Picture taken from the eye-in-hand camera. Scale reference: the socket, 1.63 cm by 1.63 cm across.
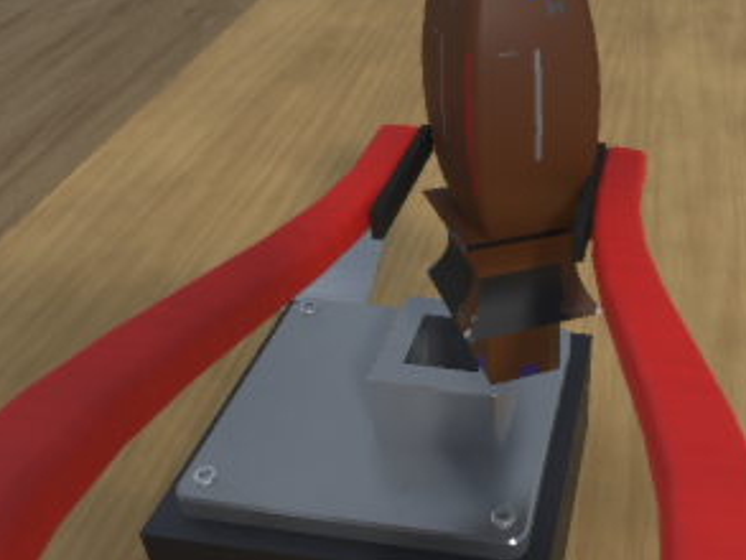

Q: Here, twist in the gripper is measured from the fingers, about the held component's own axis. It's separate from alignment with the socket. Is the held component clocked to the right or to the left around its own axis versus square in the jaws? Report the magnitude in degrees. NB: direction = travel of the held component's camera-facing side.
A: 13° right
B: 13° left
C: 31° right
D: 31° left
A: C

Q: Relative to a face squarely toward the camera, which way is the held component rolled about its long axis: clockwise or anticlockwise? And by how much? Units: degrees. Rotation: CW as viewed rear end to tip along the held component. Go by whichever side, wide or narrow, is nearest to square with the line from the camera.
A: 19° anticlockwise

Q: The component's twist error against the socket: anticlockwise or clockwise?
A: The twist error is anticlockwise.

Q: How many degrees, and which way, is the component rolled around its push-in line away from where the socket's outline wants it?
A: 31° counterclockwise.

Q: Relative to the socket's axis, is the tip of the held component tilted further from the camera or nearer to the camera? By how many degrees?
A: 10° nearer

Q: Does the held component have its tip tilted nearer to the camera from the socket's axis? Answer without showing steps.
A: yes

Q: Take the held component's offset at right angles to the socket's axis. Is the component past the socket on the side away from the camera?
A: No

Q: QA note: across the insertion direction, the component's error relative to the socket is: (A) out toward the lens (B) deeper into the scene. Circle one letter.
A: A

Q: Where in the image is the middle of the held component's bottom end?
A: [513, 359]

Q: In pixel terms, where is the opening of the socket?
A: [450, 342]

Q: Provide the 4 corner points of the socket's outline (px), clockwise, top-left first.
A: [424, 314], [494, 322], [477, 372], [402, 363]

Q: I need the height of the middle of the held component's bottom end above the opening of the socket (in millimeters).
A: 9.9
